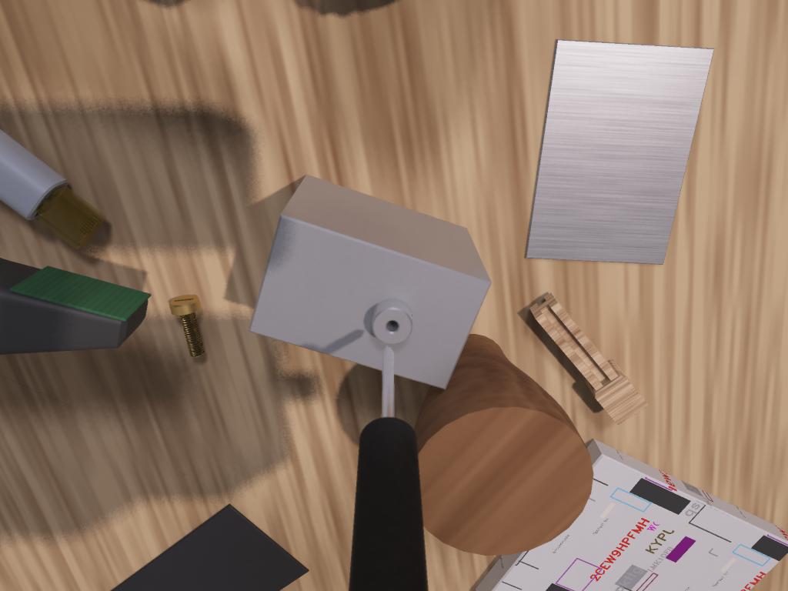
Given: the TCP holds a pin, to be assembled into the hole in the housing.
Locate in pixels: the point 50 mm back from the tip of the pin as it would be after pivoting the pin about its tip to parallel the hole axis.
(388, 498)
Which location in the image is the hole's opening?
(392, 326)
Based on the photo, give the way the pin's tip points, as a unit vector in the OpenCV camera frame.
[-0.01, -0.38, 0.93]
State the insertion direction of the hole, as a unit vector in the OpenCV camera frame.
[-0.01, -0.38, 0.93]
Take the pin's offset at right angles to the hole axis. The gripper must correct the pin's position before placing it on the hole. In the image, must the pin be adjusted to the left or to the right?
To the right
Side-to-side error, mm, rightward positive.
-1 mm
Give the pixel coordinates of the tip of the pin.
(388, 345)
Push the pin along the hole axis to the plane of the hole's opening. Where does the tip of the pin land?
(387, 327)
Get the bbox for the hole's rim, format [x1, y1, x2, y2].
[386, 321, 398, 332]
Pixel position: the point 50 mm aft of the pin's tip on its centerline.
(388, 498)
